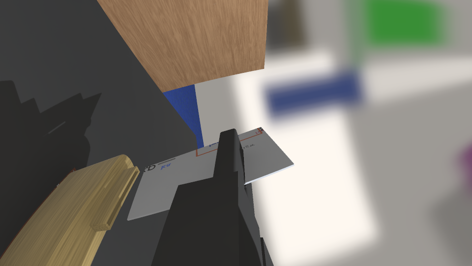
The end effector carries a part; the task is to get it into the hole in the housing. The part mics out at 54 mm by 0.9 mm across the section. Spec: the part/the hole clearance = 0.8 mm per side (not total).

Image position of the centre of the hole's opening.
(124, 193)

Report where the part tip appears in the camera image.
(137, 189)

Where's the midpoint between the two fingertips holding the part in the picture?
(235, 153)

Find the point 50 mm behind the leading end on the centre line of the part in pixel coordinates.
(215, 163)

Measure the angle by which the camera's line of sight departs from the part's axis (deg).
63 degrees

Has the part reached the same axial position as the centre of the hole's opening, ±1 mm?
No

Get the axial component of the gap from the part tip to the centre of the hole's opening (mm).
9.9 mm

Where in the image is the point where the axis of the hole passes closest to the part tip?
(137, 189)

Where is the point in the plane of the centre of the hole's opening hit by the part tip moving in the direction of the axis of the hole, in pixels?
(125, 193)

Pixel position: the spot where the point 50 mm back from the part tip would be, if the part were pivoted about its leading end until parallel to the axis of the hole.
(215, 168)

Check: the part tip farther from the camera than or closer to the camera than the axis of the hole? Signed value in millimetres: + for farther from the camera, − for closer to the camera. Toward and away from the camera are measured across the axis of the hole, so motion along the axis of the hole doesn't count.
0.5

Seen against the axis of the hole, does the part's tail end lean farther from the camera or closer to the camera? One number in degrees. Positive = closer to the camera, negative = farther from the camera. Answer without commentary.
-5

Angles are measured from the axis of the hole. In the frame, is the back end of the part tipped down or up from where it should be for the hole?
up

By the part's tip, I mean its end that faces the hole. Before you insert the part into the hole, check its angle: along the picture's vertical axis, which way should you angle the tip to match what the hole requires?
Up
